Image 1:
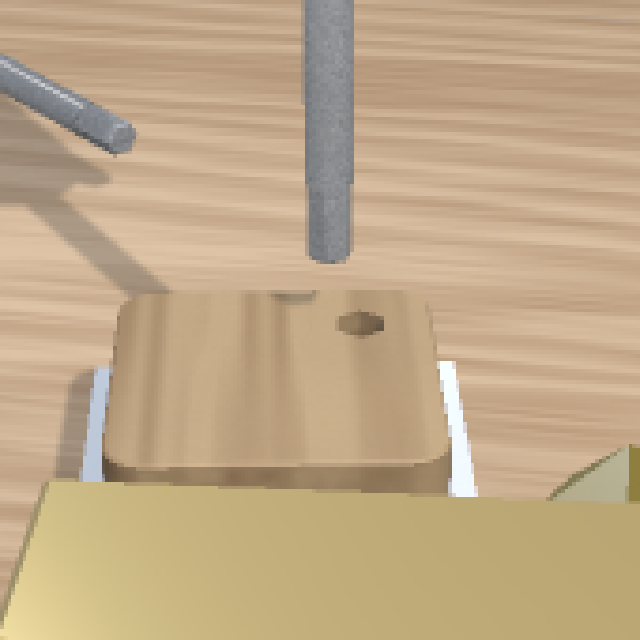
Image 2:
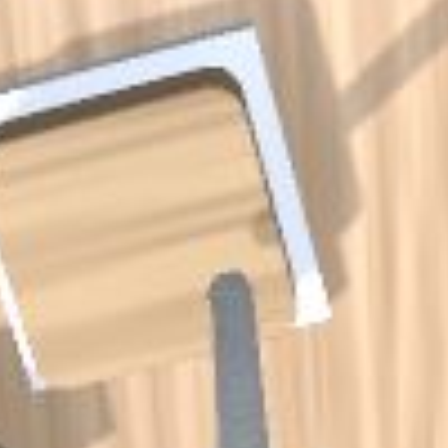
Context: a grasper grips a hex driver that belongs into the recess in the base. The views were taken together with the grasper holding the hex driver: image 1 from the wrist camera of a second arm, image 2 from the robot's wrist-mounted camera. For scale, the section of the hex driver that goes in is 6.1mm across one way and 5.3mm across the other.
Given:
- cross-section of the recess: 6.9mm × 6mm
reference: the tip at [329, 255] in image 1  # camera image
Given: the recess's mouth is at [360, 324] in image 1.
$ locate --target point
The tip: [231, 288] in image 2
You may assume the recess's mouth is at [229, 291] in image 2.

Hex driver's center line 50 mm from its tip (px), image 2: [242, 432]
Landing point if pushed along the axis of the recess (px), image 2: [229, 266]
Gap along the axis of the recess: 9.3 mm
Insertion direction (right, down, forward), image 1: [0.02, 0.95, 0.32]
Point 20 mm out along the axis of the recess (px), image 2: [233, 341]

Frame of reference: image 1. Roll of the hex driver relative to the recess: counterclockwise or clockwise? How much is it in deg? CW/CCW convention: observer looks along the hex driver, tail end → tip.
Clockwise, 13 deg

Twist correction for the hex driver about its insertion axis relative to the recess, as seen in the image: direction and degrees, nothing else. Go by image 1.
counterclockwise 13°
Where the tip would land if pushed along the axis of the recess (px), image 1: [330, 320]

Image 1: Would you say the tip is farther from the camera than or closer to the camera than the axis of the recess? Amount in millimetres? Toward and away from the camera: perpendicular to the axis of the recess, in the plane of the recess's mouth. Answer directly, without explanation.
Farther, 0.9 mm

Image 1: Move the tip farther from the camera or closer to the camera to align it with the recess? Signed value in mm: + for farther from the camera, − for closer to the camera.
-0.9

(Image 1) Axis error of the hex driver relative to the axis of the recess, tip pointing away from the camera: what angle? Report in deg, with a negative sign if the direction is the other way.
0
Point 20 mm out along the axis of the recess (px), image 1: [360, 181]
